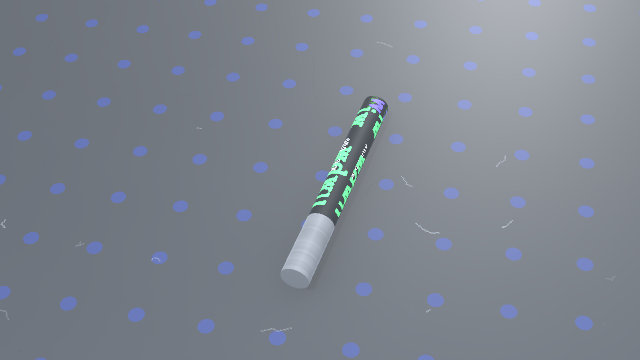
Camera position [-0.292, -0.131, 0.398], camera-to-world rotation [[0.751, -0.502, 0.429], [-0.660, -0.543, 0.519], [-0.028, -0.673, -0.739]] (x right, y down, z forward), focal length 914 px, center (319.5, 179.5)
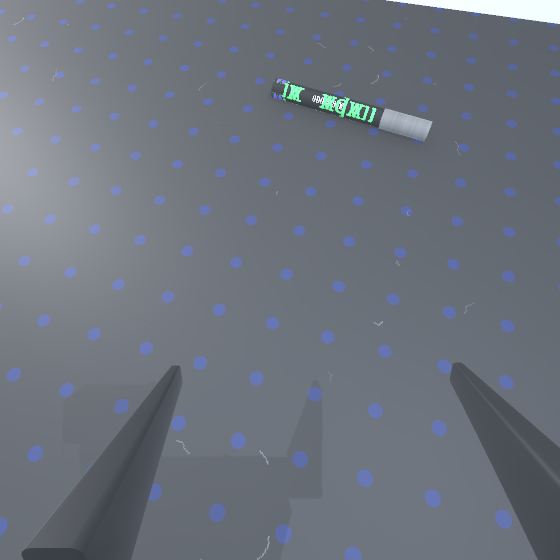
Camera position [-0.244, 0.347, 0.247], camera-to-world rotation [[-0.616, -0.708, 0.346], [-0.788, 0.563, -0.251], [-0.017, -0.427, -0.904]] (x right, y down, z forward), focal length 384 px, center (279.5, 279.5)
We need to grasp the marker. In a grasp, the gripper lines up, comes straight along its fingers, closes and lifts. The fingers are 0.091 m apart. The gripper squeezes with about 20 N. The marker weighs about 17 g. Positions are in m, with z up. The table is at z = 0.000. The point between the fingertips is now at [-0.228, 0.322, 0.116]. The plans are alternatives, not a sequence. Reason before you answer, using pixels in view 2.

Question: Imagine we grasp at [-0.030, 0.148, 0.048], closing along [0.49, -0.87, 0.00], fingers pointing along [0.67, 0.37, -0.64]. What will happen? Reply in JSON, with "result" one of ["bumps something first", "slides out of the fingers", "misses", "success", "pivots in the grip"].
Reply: Open fingertips: [294, 91] and [334, 21]
Their height above the table: 0.048 m
Way in: clear.
Between the pads: nothing. They close 0.038 m to the side of it.
Answer: {"result": "misses"}

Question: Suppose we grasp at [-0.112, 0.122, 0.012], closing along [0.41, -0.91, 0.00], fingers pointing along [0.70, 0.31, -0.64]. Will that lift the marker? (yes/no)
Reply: Open fingertips: [381, 173] and [420, 99]
Their height above the table: 0.012 m
Way in: clear.
The fingers overlap it by 0.011 m from their tips.
Width at the pads: 0.015 m
Once gripped, the pads press on it about 15° from head-on.
Weight: about 17 g
Center of mass: [349, 109]
The pads can hold that.
Answer: yes

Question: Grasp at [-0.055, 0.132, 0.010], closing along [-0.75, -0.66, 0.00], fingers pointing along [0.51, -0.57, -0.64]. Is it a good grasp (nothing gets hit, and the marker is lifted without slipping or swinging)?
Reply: Open fingertips: [294, 97] and [399, 109]
Their height above the table: 0.010 m
Way in: a finger hits the marker at [400, 114].
Answer: No

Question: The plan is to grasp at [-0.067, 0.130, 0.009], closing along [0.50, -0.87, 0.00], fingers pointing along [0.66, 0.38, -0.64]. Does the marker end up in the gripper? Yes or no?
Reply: Open fingertips: [340, 147] and [371, 77]
Their height above the table: 0.009 m
Way in: clear.
The fingers overlap it by 0.016 m from their tips.
Width at the pads: 0.015 m
Once gripped, the pads press on it head-on.
Weight: about 17 g
Center of mass: [349, 109]
The pads can hold that.
Answer: Yes

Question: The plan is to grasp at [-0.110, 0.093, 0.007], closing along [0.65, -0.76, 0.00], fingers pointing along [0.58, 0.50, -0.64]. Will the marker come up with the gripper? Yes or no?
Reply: Open fingertips: [419, 161] and [424, 84]
Their height above the table: 0.007 m
Way in: clear.
The fingers overlap it by 0.010 m from their tips.
Width at the pads: 0.016 m
Once gripped, the pads press on it head-on.
Weight: about 17 g
Center of mass: [349, 109]
The pads can hold that.
Answer: Yes

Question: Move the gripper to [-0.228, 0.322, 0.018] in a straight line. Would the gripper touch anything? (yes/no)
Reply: Path of the gripper's tip: [315, 372] to [304, 408]
Height above the table: 0.116 m to 0.018 m
Nothing is in the way.
Answer: no

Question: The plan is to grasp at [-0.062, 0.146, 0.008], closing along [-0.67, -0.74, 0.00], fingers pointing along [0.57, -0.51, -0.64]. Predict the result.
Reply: Open fingertips: [285, 115] and [391, 119]
Their height above the table: 0.008 m
Way in: a finger hits the marker at [396, 122].
Answer: A finger hits the marker on the way in.

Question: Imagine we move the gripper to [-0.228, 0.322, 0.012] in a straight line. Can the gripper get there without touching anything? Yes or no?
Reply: Path of the gripper's tip: [315, 372] to [303, 409]
Height above the table: 0.116 m to 0.012 m
Nothing is in the way.
Answer: Yes
